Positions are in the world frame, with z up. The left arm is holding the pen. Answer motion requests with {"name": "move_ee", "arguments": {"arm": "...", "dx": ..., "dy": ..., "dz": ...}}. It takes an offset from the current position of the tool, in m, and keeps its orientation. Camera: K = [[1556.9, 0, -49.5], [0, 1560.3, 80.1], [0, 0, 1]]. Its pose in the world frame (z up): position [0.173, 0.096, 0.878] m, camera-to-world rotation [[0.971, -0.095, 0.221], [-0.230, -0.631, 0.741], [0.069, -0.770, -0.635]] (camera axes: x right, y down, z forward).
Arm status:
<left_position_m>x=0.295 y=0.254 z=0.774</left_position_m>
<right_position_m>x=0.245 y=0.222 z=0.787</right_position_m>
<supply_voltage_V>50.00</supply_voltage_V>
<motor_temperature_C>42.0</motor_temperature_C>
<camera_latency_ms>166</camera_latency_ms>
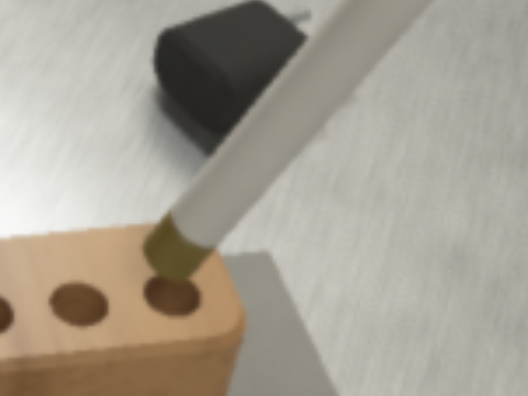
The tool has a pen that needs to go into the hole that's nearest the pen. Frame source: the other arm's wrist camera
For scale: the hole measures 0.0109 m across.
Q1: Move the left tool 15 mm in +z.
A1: {"name": "move_ee", "arguments": {"arm": "left", "dx": 0.000, "dy": 0.000, "dz": 0.015}}
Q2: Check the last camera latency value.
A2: 166 ms
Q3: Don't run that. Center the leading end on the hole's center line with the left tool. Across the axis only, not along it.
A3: {"name": "move_ee", "arguments": {"arm": "left", "dx": 0.004, "dy": 0.003, "dz": 0.000}}
